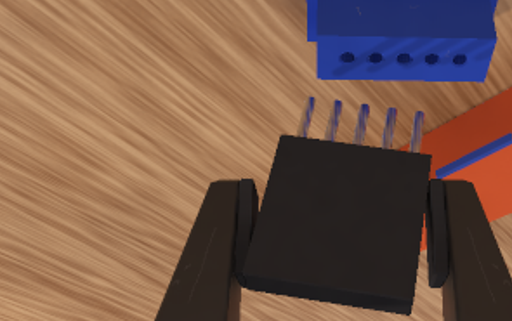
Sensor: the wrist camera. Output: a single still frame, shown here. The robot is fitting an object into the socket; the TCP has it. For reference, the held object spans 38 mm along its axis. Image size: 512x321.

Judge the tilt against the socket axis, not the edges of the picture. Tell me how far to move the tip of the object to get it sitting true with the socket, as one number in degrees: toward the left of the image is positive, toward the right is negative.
10°

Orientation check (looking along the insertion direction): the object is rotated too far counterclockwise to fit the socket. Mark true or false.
True

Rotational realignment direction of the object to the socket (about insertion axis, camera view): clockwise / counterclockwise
clockwise

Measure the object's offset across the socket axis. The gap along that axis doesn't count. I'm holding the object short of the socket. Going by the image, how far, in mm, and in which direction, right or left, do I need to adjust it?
7.5 mm, right

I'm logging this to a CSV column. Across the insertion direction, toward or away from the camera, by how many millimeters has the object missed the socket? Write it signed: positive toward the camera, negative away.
-6.3

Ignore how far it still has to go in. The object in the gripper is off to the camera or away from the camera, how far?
Away from the camera, 6.3 mm.
